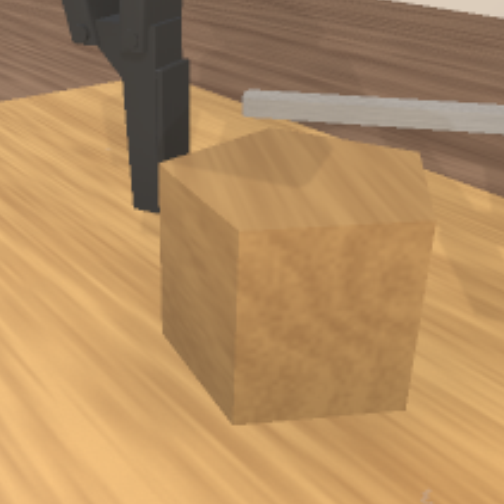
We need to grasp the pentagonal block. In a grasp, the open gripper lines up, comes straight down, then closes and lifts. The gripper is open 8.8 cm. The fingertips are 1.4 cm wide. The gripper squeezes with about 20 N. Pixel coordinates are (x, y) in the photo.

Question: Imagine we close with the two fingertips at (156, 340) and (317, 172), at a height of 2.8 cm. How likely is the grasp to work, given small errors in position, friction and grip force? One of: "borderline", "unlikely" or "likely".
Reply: likely
